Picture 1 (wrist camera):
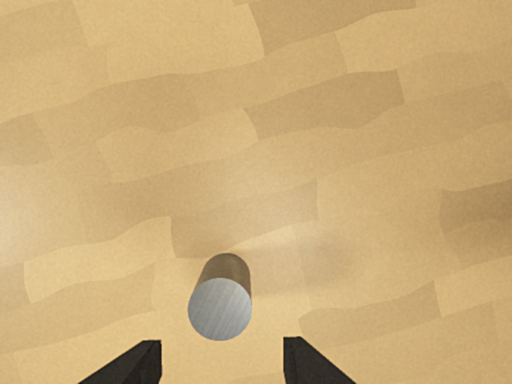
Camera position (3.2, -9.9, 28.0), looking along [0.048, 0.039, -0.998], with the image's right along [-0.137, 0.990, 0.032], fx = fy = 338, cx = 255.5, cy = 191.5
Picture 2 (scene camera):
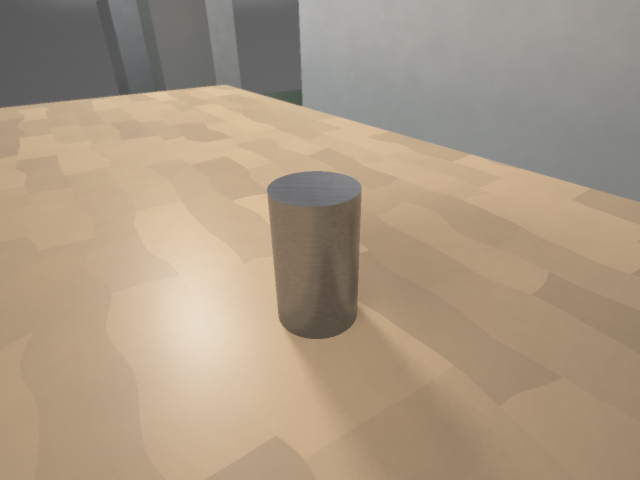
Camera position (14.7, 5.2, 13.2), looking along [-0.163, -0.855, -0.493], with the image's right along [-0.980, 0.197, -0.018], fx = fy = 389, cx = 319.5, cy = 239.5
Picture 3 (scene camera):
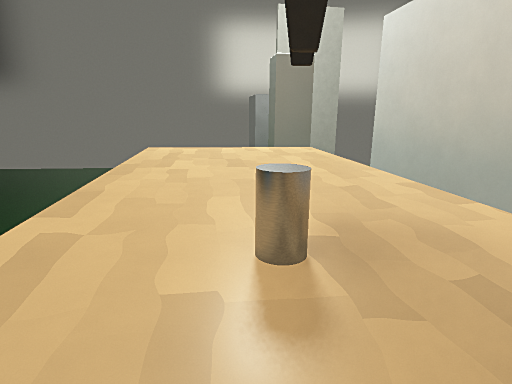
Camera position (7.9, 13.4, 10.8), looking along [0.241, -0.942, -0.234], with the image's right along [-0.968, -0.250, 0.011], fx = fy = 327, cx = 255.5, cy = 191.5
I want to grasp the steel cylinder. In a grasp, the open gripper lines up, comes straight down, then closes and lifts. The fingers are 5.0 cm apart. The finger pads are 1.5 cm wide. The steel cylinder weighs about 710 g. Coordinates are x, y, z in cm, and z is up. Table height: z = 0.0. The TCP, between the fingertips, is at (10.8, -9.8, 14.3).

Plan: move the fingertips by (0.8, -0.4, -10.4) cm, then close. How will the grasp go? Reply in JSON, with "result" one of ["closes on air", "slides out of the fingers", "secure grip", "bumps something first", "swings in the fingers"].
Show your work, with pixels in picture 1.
Open fingertips: (190, 289) and (259, 288)
Their height above the table: 3.9 cm
Way in: clear.
The fingers overlap it by 3.0 cm from their tips.
Width at the pads: 4.0 cm
Once gripped, the pads press on it head-on.
Weight: about 710 g
Center of mass: (223, 291), 0.3 cm horizontally from the middle of where it's gripped
The pads can hold that.
Answer: {"result": "secure grip"}

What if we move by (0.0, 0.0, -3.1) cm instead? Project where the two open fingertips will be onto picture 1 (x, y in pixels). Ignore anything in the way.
(177, 323) and (276, 321)
